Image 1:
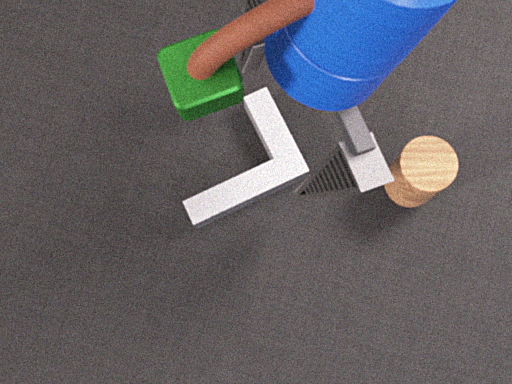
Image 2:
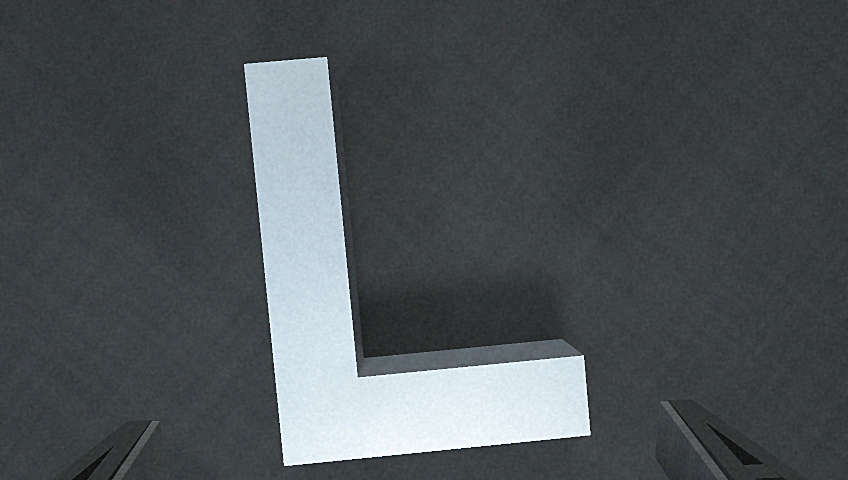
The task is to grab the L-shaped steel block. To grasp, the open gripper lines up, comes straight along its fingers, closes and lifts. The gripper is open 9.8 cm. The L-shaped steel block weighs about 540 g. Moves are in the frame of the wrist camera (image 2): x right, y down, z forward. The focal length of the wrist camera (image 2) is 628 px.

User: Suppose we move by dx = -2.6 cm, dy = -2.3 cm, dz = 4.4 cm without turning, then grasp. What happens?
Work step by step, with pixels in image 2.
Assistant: Open fingertips: (135, 306) and (500, 294)
Their height above the table: 0.7 cm
Way in: clear.
The fingers overlap it by 1.8 cm from their tips.
Width at the pads: 2.0 cm
Once gripped, the pads press on it head-on.
Weight: about 540 g
Center of mass: (370, 309)
The pads can hold that.
Answer: It's held firmly, and lifts cleanly.

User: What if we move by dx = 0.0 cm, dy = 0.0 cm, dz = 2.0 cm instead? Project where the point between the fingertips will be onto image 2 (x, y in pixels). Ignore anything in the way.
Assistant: (416, 411)

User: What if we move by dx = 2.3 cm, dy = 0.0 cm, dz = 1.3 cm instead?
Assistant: (518, 419)

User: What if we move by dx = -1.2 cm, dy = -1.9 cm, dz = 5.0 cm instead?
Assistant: (373, 315)

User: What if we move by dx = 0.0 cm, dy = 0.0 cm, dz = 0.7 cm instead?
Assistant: (414, 427)

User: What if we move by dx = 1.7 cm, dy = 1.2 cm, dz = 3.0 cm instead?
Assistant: (484, 448)
